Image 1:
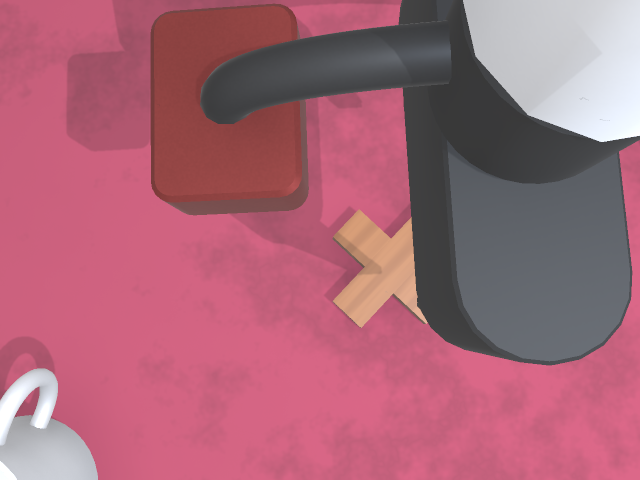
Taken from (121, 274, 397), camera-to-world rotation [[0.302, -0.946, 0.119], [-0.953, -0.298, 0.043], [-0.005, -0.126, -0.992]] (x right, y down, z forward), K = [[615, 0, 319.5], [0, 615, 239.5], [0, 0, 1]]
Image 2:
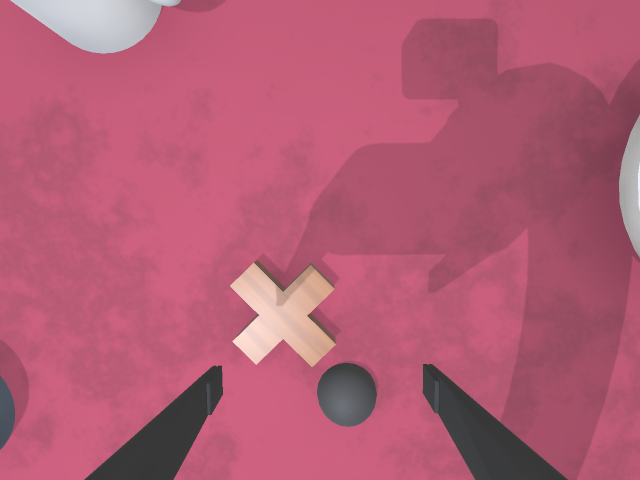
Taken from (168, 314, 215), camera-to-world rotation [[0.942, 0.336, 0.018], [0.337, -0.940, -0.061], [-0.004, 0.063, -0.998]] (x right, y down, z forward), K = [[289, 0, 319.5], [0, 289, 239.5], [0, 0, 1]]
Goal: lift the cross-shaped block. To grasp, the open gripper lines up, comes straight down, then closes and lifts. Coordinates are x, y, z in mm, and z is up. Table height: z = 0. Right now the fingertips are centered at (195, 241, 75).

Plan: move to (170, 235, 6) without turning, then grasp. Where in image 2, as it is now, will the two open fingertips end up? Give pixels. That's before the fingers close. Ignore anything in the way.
(219, 323) and (355, 322)

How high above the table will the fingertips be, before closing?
6 mm

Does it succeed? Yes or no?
Yes

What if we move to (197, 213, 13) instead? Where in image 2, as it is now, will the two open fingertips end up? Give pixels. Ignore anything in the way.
(241, 367) and (380, 366)

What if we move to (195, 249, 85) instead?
(219, 373) and (435, 372)
